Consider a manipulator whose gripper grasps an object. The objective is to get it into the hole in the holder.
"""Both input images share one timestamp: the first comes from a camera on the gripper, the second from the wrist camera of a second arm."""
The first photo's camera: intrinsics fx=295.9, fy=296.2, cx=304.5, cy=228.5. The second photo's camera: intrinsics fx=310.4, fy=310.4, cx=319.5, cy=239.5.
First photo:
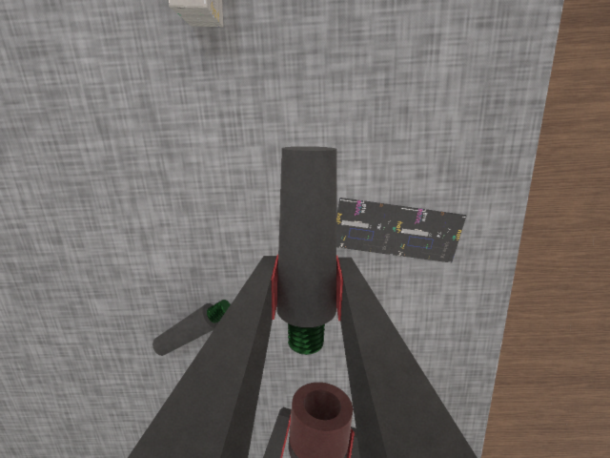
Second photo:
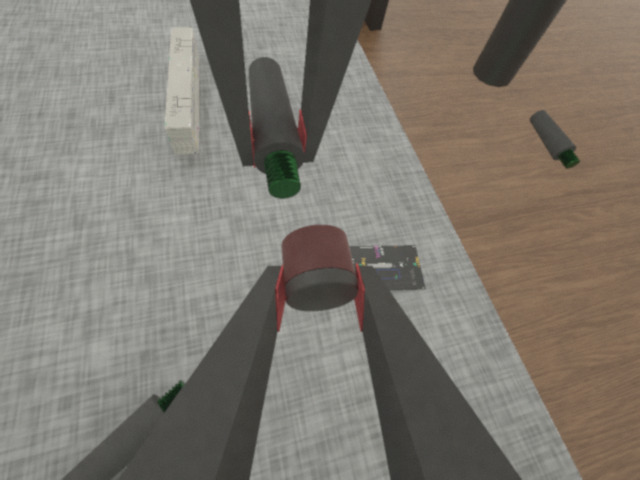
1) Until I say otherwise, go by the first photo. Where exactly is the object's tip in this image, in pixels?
(306, 342)

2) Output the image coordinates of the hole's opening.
(322, 404)

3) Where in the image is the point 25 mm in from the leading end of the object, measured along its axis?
(306, 292)

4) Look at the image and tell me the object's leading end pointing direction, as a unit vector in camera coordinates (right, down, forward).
[-0.01, 0.94, 0.33]

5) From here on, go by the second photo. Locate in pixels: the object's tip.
(285, 190)

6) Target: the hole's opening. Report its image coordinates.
(314, 243)

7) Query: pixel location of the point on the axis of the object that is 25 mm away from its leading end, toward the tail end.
(277, 148)

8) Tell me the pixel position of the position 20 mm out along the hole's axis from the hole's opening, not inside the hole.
(308, 206)

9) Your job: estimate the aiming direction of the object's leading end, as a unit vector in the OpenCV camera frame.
[0.19, 0.89, -0.41]

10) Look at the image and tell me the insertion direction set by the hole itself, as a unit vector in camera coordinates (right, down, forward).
[0.14, 0.84, -0.53]

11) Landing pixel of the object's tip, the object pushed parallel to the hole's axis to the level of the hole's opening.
(290, 245)

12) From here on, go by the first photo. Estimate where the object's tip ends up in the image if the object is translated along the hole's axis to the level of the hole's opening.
(300, 401)

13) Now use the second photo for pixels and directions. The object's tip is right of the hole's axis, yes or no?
No

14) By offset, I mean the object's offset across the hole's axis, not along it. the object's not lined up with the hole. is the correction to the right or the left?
to the right

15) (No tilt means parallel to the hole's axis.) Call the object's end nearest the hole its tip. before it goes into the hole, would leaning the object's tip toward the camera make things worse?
no

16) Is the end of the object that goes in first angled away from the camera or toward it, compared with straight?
away

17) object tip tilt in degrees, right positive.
3

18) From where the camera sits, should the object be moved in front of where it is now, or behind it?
behind

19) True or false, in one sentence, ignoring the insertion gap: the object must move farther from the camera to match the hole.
True, it must move farther from the camera.

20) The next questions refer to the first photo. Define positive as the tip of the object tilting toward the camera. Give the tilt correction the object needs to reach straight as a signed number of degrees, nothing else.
7
